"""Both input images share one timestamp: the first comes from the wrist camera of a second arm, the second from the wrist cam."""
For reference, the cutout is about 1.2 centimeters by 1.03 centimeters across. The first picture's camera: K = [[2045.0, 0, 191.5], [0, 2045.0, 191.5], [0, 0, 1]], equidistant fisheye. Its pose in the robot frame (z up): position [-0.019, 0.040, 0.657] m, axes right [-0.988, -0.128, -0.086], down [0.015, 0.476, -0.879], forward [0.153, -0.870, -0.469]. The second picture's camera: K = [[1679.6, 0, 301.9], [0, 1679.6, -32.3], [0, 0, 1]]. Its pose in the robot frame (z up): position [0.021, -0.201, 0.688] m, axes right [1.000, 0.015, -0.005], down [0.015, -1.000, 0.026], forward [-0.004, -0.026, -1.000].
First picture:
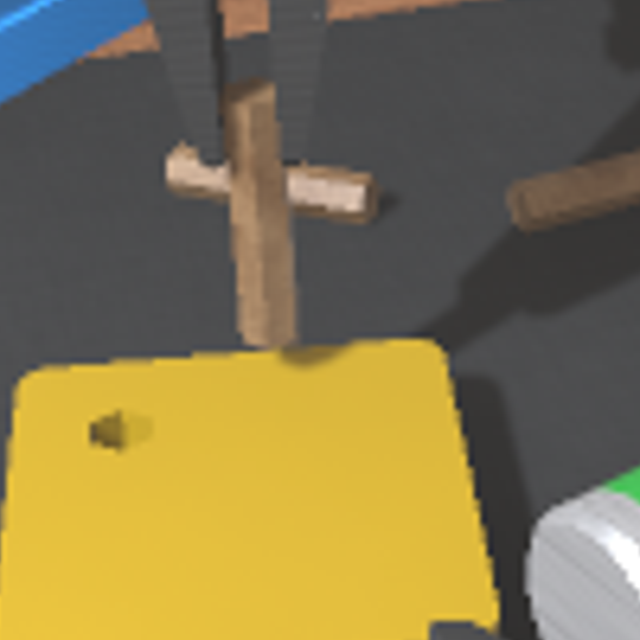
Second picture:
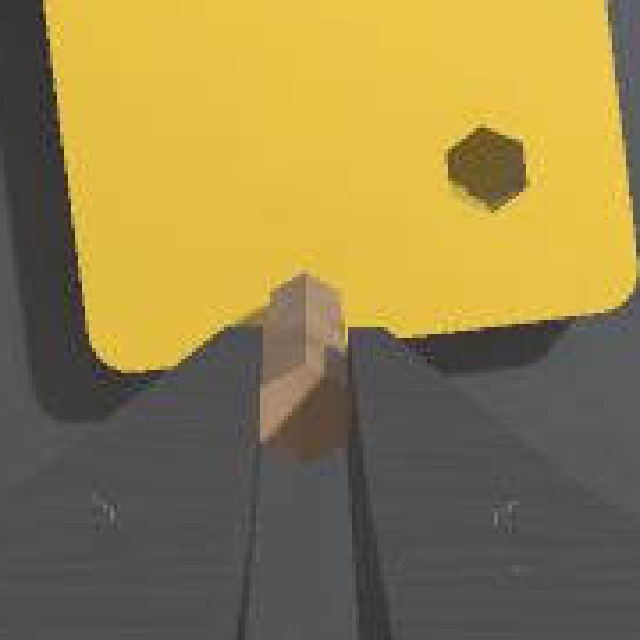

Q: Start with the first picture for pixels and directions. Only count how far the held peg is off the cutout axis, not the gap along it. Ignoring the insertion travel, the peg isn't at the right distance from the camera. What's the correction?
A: Bring it closer to the camera.
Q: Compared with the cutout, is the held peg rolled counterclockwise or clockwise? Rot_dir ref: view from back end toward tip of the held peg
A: Clockwise
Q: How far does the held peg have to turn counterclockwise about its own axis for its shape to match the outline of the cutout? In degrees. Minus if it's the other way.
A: 8
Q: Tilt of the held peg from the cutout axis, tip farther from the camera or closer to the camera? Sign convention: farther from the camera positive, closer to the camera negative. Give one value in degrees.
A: 0
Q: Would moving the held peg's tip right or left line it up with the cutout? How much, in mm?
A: 27 mm left
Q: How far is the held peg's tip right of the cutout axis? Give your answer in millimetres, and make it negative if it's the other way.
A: 27
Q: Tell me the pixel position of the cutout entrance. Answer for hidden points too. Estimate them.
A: (121,430)
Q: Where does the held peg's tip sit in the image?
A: (270,333)
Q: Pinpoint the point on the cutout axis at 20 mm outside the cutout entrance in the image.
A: (108,328)
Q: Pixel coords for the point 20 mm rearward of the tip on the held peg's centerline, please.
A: (262,230)
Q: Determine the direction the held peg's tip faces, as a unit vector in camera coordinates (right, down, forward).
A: [0.09, 0.88, 0.47]
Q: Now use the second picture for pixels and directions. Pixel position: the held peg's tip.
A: (305,312)
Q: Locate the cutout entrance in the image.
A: (486,169)
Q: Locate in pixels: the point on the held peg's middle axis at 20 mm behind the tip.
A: (305,351)
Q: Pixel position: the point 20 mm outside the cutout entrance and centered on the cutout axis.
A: (504,193)
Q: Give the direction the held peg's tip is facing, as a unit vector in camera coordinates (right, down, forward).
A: [0.00, -0.03, 1.00]
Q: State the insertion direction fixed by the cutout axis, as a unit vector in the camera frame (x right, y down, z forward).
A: [0.00, -0.03, 1.00]
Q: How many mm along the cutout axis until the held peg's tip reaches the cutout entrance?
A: 8 mm
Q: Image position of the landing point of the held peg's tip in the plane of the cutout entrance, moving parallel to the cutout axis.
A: (305,298)
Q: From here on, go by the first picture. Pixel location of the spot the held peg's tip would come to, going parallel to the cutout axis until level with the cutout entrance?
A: (273,371)
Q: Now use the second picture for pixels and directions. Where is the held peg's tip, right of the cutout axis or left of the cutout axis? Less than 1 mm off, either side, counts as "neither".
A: Left
